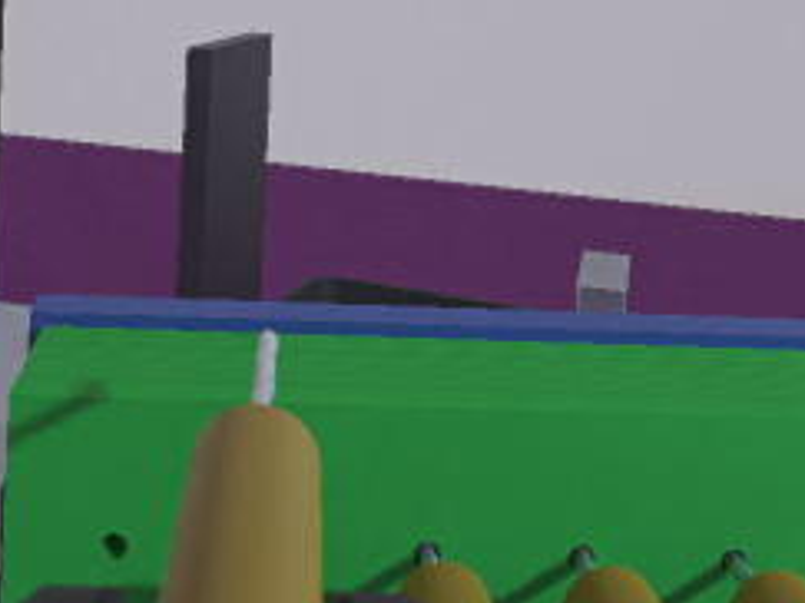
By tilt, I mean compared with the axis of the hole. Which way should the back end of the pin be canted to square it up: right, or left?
It should be canted right.

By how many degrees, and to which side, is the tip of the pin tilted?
3° to the right

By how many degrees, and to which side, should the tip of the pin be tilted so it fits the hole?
3° to the left

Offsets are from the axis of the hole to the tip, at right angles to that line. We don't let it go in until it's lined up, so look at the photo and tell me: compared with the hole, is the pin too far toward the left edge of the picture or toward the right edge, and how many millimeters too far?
Toward the right edge, 13.3 mm

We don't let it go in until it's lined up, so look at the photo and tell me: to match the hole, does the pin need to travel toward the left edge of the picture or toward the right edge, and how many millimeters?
Toward the left edge, 13.3 mm

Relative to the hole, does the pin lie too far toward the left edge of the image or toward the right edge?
It lies too far toward the right edge.

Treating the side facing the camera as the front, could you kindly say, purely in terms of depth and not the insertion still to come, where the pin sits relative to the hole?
In front of it

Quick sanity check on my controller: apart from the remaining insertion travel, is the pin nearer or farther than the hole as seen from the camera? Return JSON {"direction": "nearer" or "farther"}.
{"direction": "nearer"}
